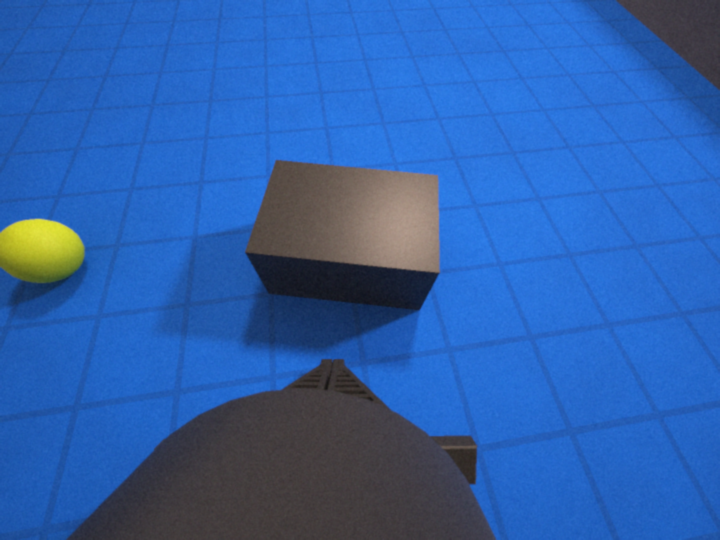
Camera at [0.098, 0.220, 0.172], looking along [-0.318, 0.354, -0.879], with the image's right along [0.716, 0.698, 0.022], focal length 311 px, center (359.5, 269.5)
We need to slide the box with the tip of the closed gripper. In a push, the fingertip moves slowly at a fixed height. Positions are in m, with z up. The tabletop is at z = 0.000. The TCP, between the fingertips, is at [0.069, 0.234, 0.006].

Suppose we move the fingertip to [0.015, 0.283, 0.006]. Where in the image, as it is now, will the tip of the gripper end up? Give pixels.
[329, 251]

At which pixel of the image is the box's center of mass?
[349, 237]

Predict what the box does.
It slides, and turns clockwise by about 20° (seen from above).
